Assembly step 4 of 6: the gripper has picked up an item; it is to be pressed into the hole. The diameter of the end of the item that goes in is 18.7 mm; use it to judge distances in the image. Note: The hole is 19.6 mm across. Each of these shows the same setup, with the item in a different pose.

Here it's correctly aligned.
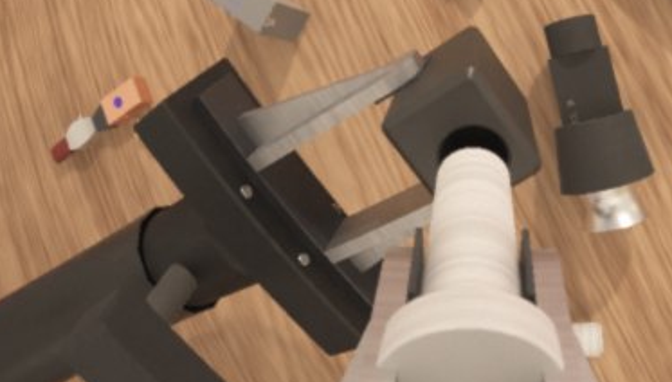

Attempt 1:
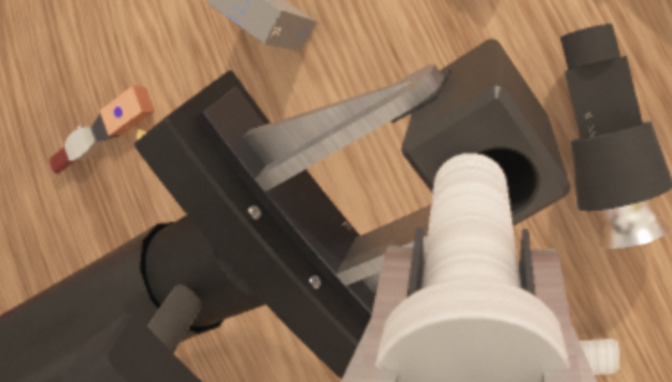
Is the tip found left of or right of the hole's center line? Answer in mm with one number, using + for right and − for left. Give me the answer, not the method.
-7.7
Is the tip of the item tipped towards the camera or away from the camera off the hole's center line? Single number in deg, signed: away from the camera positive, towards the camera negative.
2
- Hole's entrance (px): (499,183)
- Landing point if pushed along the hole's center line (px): (470,182)

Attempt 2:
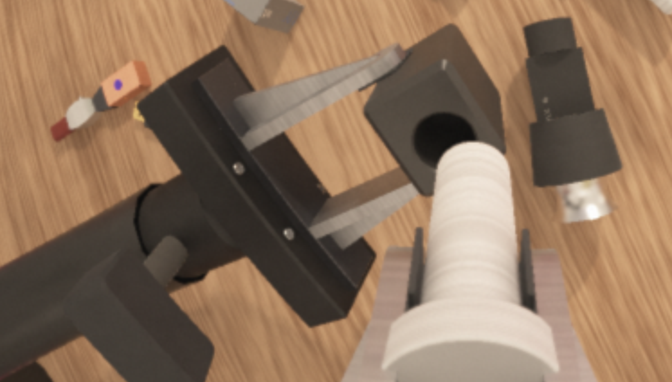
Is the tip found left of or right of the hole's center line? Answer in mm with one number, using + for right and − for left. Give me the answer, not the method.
8.8
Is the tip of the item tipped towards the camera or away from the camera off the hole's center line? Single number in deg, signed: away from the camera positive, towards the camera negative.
-3
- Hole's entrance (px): (444,143)
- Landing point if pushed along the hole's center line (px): (474,129)
